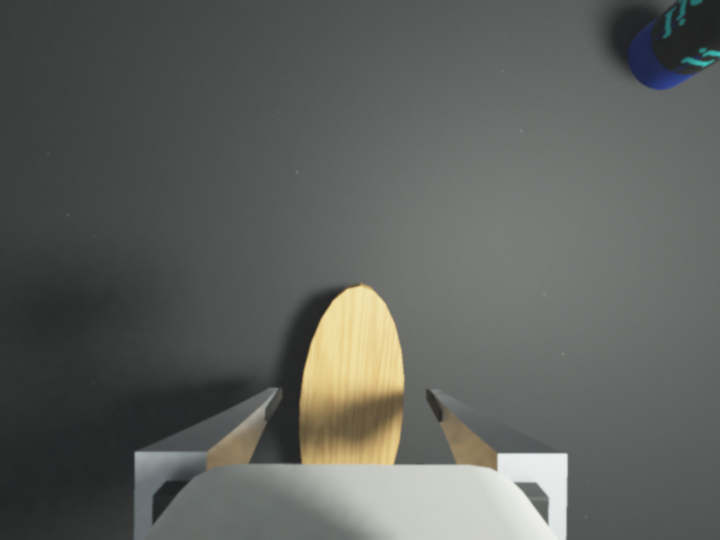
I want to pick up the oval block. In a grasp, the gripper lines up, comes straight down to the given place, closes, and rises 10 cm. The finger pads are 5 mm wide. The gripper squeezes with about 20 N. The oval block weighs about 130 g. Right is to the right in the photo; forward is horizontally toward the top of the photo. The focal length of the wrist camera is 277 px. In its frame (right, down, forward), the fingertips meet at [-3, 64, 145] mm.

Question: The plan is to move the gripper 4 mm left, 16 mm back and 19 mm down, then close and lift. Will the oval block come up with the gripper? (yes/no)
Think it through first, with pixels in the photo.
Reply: Open fingertips: [284, 404] and [411, 405]
Their height above the table: 27 mm
Way in: clear.
The fingers overlap it by 9 mm from their tips.
Width at the pads: 57 mm
Once gripped, the pads press on it head-on.
Weight: about 130 g
Center of mass: [352, 392], 4 mm horizontally from the middle of where it's gripped
The pads can hold that.
Answer: yes
